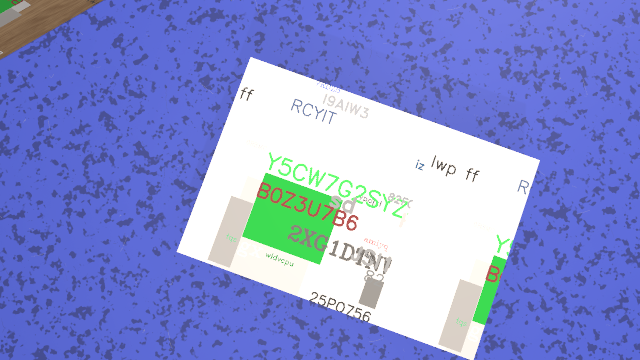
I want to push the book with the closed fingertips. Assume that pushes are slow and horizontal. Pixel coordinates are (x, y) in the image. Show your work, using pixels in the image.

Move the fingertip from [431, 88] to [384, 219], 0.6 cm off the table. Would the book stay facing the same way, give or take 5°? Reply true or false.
Center of mass: [357, 205]
Looking along the push, its line passes 1.9 cm left of the center of mass.
Pushing on the left turns it clockwise.
Answer: false
